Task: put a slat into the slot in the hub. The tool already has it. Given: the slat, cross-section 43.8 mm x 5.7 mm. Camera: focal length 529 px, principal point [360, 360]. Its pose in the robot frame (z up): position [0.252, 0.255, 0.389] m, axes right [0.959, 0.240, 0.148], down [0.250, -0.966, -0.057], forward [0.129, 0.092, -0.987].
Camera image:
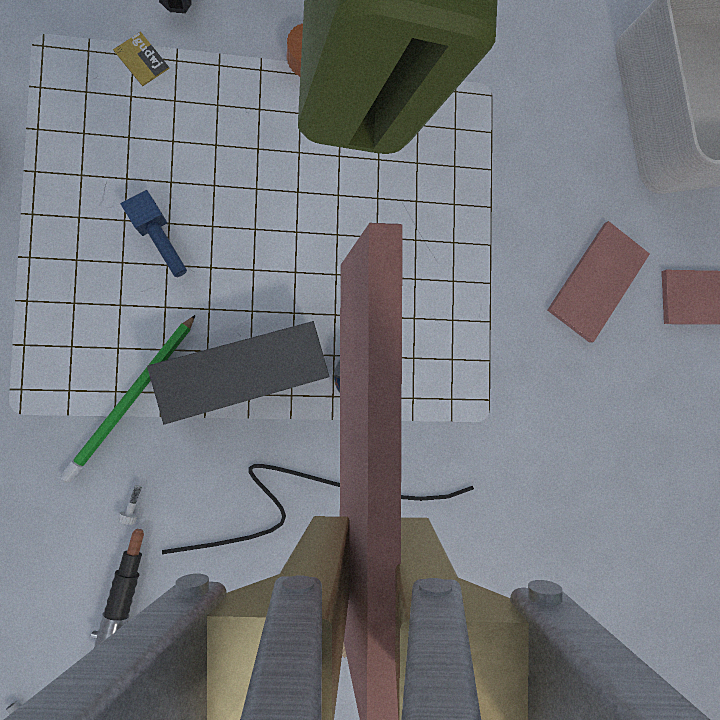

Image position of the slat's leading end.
[365, 247]
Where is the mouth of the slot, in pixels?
[388, 104]
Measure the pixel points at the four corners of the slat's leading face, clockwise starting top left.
[368, 222], [402, 223], [363, 264], [340, 264]
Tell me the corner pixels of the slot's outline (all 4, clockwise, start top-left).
[412, 37], [448, 46], [373, 148], [348, 144]
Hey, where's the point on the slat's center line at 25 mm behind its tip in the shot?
[364, 369]
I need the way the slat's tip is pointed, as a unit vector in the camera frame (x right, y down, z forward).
[0.00, -1.00, -0.02]
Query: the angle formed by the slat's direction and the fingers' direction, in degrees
90
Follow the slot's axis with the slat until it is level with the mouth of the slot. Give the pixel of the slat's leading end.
[372, 101]
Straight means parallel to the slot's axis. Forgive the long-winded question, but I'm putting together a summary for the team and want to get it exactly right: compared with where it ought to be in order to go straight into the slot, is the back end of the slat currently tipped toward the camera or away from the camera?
Away
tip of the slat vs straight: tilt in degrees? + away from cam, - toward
-2°
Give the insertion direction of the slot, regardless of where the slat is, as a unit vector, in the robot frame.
[-0.20, 0.98, 0.05]
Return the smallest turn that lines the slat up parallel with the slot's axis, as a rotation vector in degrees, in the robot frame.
[-2, 0, -3]
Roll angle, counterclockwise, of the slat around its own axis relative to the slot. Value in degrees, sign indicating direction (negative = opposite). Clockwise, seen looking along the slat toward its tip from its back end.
7
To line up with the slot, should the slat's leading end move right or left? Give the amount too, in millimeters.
3.4 mm right
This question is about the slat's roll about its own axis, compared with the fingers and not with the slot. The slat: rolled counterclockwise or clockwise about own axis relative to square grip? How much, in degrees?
10° clockwise
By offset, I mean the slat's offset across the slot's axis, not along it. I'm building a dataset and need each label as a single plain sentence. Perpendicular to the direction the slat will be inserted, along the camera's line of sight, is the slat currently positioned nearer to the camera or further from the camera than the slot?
It is positioned nearer to the camera.
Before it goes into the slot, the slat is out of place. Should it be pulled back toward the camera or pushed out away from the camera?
Pushed out
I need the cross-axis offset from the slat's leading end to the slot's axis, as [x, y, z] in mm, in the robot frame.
[3.4, 0.7, -0.5]
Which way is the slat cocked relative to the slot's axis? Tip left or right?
left
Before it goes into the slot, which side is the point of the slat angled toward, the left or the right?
It's angled toward the left.
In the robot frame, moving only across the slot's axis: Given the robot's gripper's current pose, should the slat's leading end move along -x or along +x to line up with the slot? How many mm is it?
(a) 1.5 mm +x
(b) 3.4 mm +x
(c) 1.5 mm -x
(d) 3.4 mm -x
b
